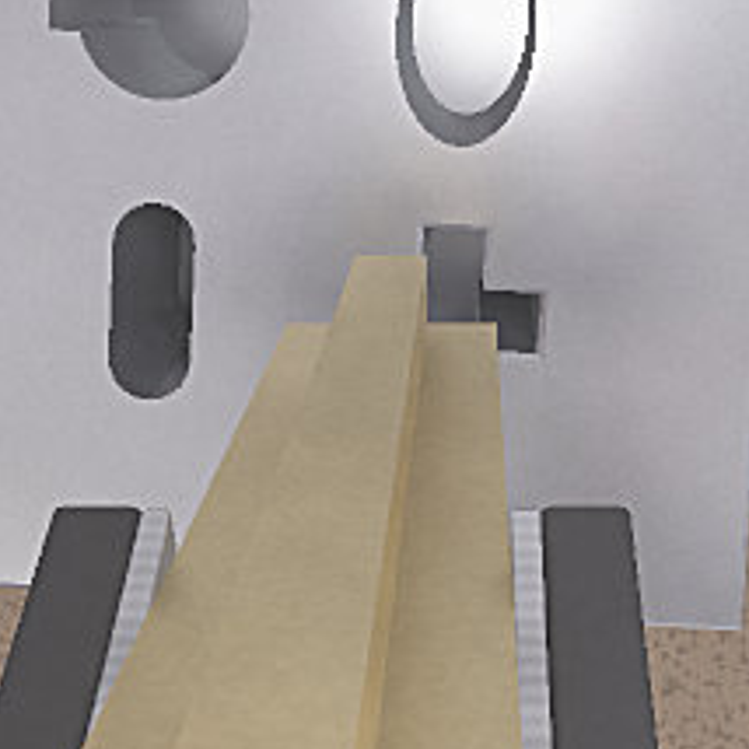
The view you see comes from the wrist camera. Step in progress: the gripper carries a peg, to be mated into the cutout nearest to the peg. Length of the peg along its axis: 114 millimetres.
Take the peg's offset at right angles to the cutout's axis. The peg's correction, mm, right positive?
6 mm

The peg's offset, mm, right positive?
-6 mm

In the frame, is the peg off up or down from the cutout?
up

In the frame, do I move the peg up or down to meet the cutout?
down

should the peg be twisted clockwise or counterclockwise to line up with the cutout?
clockwise

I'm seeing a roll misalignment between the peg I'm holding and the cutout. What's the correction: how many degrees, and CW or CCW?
3° CW
